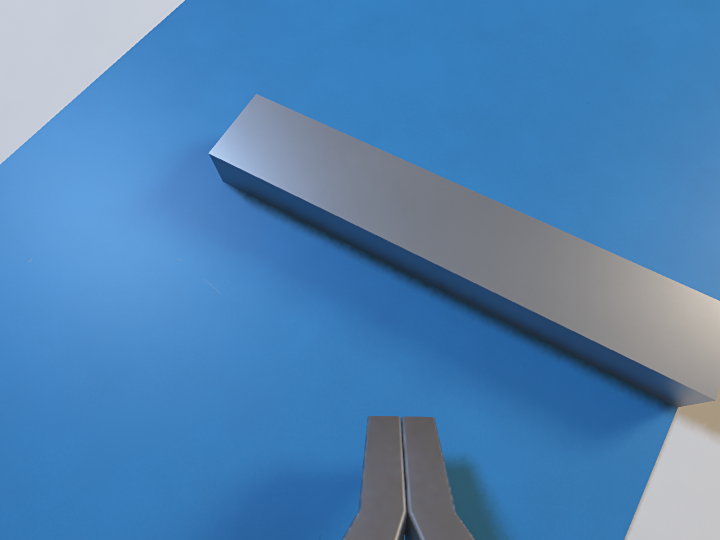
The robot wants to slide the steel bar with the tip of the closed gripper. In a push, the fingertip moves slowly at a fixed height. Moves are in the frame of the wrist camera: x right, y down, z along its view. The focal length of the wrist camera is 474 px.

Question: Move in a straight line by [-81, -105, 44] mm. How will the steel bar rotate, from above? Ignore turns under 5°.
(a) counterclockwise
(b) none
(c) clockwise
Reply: b
